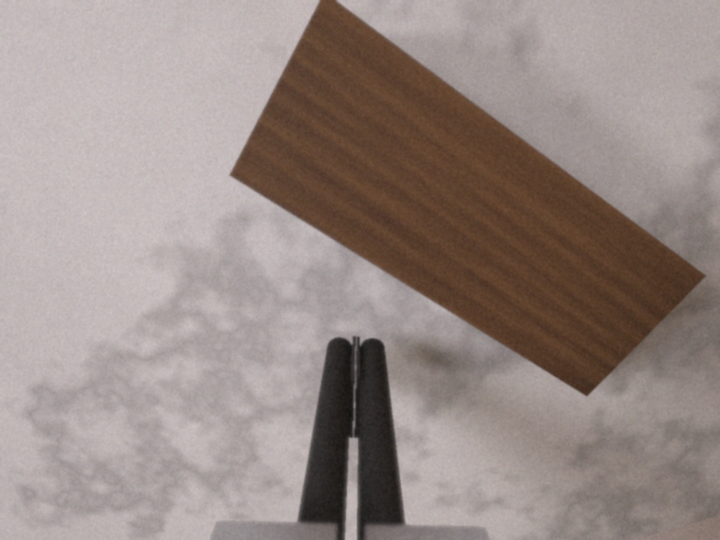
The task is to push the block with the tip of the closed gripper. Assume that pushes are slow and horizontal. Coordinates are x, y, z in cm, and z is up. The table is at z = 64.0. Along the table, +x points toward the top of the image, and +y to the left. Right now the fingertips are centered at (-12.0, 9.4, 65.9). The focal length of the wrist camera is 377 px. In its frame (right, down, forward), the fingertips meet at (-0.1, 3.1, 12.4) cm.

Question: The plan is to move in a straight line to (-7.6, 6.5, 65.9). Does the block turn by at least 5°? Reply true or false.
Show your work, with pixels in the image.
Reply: The push goes from (355, 364) to (452, 234).
In the image, it goes mostly up.
The center of mass is at (461, 216). Projected to the push's height, it's at (465, 219).
The push's line passes through the center of mass.
Pushing up, through the center of mass, slides it with almost no turn.
Answer: false

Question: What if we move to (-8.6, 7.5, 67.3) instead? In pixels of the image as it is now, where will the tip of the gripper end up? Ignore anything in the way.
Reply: (424, 282)

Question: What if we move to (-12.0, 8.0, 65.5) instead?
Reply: (396, 357)

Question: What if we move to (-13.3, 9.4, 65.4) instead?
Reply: (355, 386)
